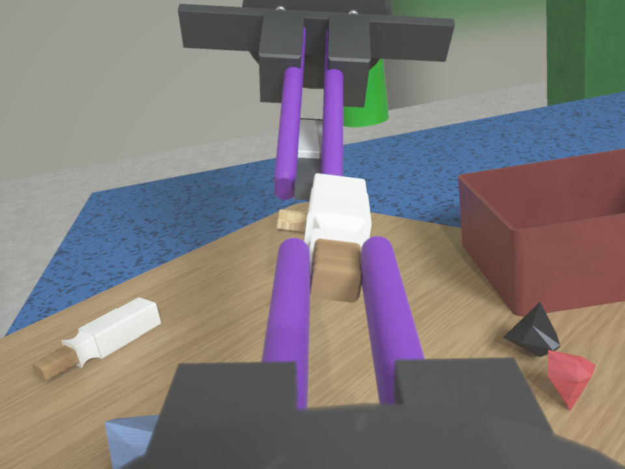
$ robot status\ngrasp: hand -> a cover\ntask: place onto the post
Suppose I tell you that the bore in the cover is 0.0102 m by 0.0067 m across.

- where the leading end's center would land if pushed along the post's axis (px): (337, 194)
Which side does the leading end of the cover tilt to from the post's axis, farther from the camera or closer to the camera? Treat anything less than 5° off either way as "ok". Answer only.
ok
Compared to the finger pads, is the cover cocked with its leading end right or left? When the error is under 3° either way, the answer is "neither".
neither
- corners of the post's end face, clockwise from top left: (294, 183), (321, 185), (320, 201), (294, 199)
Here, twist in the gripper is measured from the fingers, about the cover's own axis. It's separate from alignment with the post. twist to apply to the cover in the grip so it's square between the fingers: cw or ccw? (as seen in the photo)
ccw
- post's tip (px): (307, 192)
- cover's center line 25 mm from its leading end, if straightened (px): (339, 220)
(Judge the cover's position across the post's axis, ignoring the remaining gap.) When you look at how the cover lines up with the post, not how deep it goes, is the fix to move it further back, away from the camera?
No
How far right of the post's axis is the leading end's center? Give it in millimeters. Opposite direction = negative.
10.6
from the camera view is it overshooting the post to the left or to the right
to the right
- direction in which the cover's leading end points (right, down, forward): [0.04, -0.37, 0.93]
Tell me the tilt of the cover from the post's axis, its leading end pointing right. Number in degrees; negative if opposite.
2
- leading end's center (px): (337, 195)
